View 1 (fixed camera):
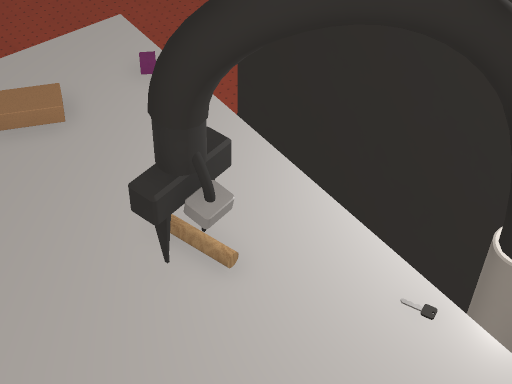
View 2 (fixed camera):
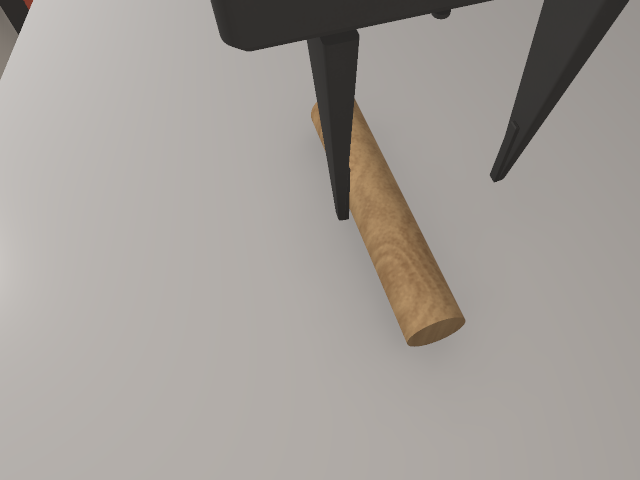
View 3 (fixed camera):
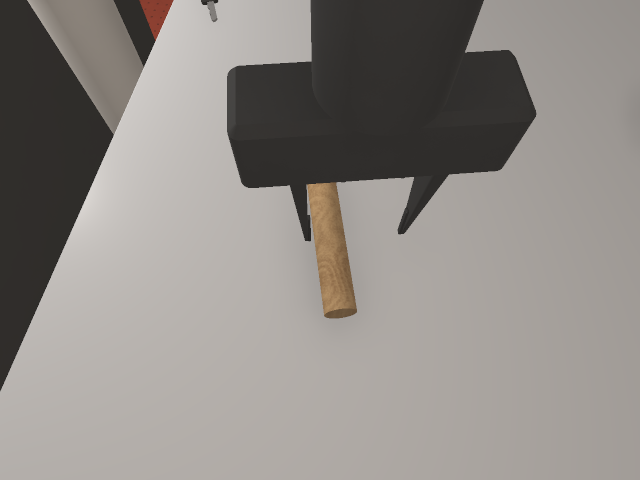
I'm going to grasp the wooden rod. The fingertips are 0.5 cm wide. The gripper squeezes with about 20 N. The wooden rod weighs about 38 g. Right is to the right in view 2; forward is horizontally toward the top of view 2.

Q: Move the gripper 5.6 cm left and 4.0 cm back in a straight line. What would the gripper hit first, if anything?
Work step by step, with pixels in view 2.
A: Path of the gripper's tip: (420, 197) to (297, 276)
Height above the table: 1.3 cm to 1.3 cm
After 4.6 cm, a finger hits the wooden rod at (419, 231).
Answer: The wooden rod
